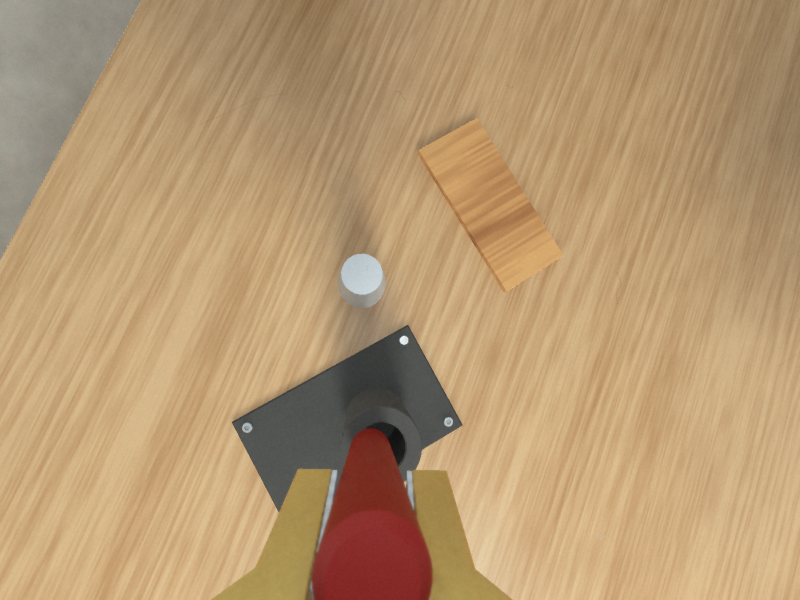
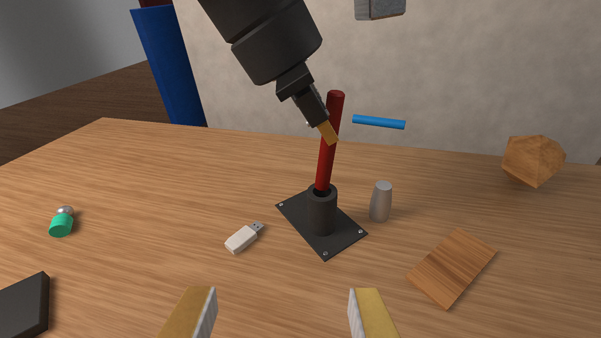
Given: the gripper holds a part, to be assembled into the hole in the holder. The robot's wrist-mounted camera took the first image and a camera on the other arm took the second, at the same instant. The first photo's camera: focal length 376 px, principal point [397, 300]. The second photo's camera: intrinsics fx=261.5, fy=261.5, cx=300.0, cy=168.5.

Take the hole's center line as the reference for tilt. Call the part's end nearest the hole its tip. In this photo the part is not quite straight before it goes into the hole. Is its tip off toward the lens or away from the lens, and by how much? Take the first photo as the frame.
Away from the lens, 8°
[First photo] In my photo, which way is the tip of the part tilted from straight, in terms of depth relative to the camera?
Away from the camera
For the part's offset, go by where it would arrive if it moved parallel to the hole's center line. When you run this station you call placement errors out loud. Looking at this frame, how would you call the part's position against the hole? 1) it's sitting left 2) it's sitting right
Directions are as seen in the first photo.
1
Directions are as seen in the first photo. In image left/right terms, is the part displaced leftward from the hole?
Yes
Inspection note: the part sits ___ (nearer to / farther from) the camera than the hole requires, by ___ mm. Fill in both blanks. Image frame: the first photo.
Nearer to, 1 mm
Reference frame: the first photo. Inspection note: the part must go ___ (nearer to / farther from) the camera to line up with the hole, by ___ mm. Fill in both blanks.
Farther from, 1 mm
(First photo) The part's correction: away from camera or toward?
Away from the camera.
